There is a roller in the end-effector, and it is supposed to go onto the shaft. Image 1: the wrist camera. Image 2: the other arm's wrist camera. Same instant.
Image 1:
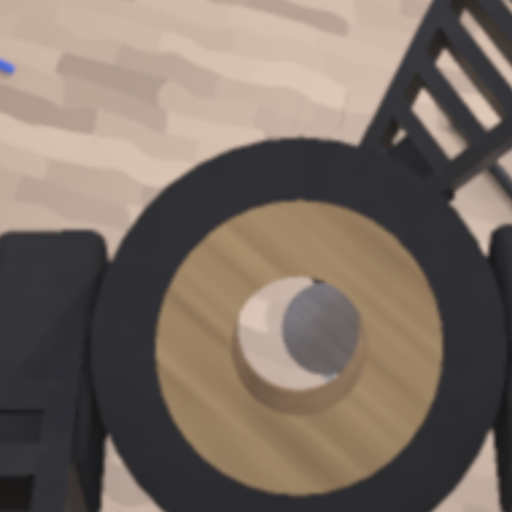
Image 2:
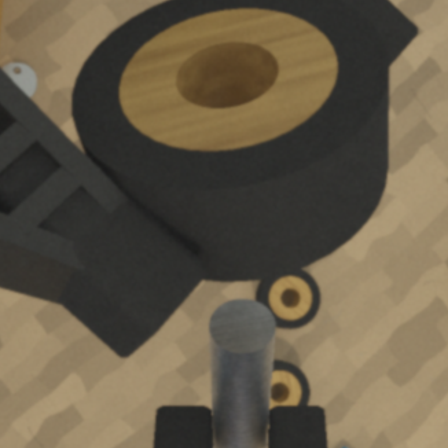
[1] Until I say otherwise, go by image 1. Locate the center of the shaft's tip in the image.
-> [326, 328]
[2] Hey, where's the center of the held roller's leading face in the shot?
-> [299, 326]
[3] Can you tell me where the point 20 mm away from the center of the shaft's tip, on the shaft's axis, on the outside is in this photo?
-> [309, 327]
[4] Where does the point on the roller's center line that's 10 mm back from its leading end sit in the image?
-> [299, 340]
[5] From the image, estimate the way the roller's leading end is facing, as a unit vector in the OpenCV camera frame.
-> [-0.02, 0.14, 0.99]
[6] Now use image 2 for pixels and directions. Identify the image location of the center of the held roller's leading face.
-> [245, 174]
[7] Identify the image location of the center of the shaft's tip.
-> [242, 325]
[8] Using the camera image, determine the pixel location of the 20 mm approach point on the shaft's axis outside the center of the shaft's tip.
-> [244, 228]
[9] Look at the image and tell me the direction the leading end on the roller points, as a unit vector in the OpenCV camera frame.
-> [0.13, 0.63, 0.77]
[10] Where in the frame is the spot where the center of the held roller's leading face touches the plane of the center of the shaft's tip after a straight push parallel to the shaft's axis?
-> [242, 325]
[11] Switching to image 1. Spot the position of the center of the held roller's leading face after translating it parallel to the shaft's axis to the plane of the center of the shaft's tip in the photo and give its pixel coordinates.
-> [326, 328]
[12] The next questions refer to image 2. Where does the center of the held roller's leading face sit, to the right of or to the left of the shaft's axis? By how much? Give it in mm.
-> 0.0 mm
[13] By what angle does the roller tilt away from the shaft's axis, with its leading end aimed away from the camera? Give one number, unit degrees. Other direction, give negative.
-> 1
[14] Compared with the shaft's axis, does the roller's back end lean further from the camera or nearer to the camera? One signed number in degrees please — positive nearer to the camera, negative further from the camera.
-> 1
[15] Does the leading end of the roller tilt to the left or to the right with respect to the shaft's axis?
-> Right
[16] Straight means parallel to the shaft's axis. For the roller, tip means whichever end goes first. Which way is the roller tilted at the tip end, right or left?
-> Right
